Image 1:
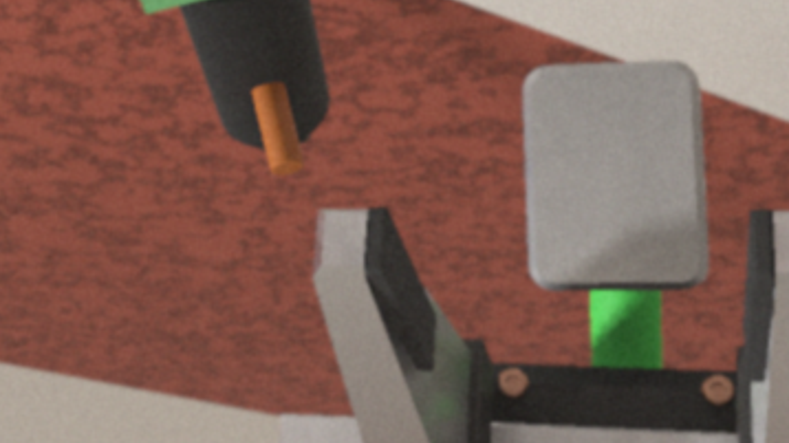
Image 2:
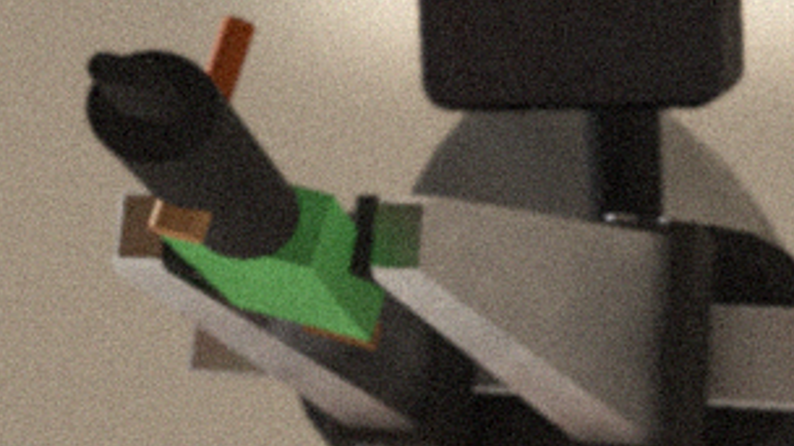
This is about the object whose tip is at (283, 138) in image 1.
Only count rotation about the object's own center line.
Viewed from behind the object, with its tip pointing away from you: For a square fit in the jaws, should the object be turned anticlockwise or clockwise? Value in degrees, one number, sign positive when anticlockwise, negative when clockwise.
-10

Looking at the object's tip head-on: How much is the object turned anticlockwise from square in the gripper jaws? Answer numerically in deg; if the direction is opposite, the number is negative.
-10

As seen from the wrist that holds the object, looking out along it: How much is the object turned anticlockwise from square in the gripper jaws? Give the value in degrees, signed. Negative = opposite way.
10

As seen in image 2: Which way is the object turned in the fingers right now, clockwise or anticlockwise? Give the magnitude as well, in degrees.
10 degrees clockwise
